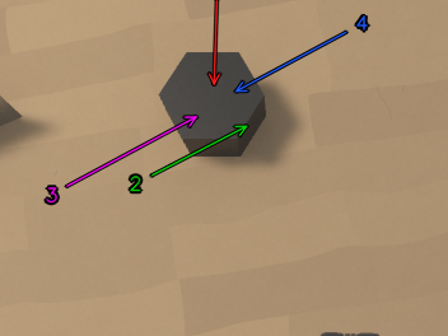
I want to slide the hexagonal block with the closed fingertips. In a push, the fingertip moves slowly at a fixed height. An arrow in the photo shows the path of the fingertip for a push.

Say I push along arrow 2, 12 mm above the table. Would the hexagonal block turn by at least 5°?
Yes.
